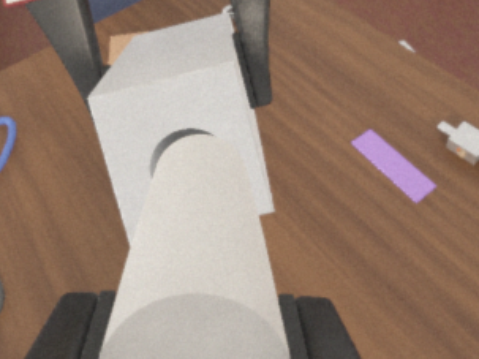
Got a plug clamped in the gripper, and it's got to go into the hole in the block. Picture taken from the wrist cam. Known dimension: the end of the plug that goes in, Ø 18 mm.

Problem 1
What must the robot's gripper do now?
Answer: Move the plug 2.2 mm to the left and 11.8 mm away from the viewer. Then guide it straight in.
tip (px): [201, 179]
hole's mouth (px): [191, 168]
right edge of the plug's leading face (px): [247, 182]
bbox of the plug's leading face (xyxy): [155, 134, 247, 222]
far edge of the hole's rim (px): [187, 207]
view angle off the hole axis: 26°

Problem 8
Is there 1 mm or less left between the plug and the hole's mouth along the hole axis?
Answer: no
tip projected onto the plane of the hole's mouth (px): [204, 119]
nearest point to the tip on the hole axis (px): [183, 242]
